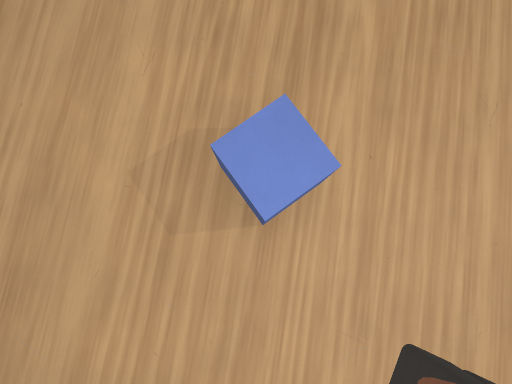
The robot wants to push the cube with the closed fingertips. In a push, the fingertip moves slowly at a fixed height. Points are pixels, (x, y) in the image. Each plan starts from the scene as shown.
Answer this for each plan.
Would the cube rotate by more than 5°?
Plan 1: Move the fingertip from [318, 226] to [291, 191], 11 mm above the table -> No
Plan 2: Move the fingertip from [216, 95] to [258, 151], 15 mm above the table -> No
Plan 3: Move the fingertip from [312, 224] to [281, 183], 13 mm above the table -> No
